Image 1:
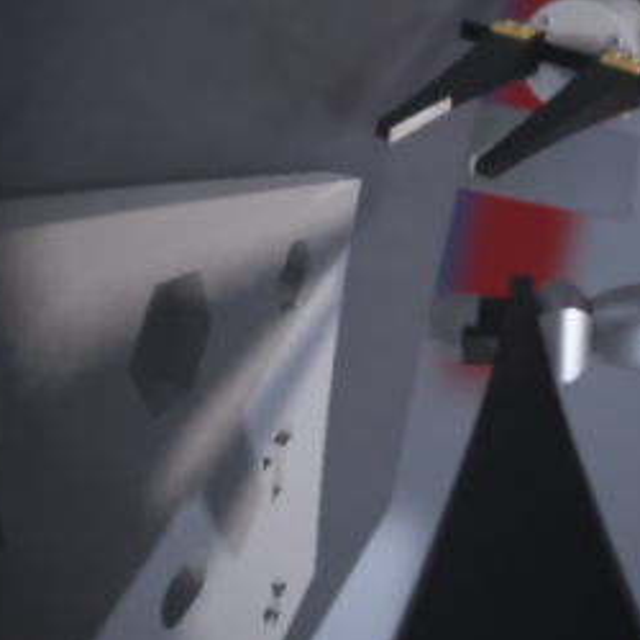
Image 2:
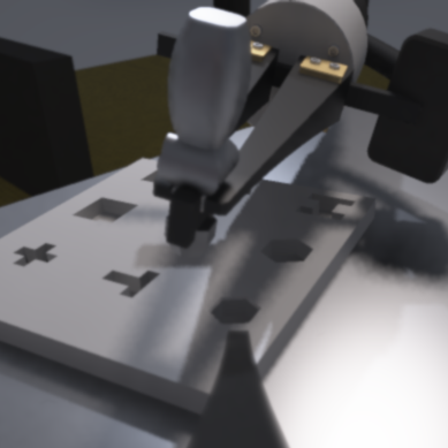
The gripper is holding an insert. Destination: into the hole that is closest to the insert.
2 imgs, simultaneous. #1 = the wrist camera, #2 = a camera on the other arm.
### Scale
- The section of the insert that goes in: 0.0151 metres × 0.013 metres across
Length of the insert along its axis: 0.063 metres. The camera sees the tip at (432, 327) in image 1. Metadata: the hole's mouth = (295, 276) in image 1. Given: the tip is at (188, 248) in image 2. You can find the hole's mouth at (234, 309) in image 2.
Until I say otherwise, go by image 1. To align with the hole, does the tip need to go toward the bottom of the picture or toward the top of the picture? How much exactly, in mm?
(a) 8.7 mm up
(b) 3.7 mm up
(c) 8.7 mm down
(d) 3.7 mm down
b
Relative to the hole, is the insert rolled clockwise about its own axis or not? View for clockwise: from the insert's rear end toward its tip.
no
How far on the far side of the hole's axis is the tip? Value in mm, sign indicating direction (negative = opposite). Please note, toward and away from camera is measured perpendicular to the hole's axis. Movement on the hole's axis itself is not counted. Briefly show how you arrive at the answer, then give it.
Image 1: tip at (432, 327), hole at (295, 276)
Image 2: tip at (188, 248), hole at (234, 309)
Let g be the gap along the axis, d the offset away from image 1's camera, and s the offset downward in image 1
s ≈ 3.7 mm
In image 1 it looks 31.7 mm out along the axis: 0.94 g + 0.33 d - 0.01 s = 31.7
In image 2 it looks -13.3 mm across the axis (right is positive): -0.72 d - 0.7 s = -13.3
Solving: g = 28.5 mm, d = 14.9 mm
Final answer: 14.9
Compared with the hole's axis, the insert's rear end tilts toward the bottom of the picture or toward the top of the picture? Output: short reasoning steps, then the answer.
Tip at (432, 327)
30 mm back along its center line: (568, 328)
If it were straight, that would be at (565, 355)
The difference has a component of 26.5 px toward the top of the picture
At about 4.51 px/mm, that's 26.5 / 4.51 = 5.9 mm
Its rear end leans asin(5.9 / 30) = 11° that way, so its tip points toward the bottom of the picture
Final answer: up
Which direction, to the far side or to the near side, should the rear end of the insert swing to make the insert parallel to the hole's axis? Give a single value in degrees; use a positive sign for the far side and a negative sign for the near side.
4
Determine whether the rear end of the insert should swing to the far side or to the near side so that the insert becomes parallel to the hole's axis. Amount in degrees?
far side, 4 degrees
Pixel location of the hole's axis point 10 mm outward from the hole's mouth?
(340, 288)
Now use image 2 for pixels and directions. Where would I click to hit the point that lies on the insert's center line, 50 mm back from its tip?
(210, 77)
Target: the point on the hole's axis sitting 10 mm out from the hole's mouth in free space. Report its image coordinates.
(233, 285)
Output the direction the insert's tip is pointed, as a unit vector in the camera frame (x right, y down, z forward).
[-0.16, 0.75, 0.64]
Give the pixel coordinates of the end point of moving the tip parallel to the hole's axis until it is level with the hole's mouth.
(194, 324)
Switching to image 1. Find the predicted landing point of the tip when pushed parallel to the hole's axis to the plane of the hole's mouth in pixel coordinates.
(312, 299)
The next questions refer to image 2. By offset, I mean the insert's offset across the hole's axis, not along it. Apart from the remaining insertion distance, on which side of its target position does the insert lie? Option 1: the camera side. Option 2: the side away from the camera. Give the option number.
1
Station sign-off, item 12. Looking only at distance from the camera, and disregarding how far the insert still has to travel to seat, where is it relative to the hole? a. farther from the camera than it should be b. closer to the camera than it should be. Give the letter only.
b
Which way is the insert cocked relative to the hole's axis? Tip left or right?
left
